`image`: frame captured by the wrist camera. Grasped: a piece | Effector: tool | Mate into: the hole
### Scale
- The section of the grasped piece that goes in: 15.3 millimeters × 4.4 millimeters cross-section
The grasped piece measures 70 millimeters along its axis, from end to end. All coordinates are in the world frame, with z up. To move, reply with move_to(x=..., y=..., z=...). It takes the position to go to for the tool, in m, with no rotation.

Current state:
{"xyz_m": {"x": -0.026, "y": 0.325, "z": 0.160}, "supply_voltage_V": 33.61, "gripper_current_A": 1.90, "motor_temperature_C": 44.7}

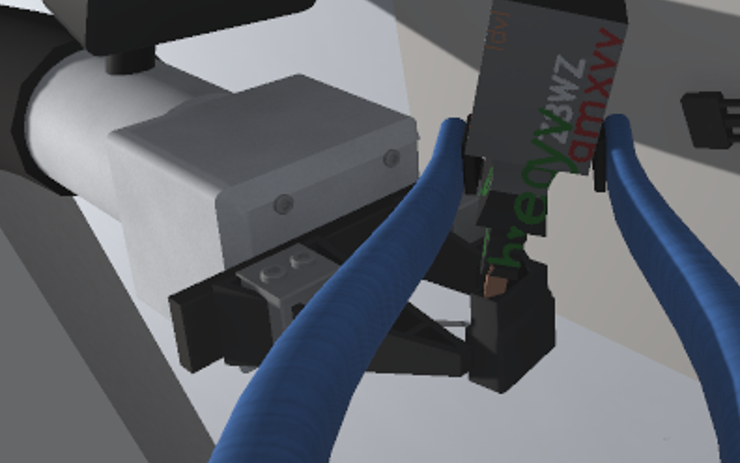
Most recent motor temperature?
44.7 C
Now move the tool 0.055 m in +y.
move_to(x=-0.026, y=0.380, z=0.160)
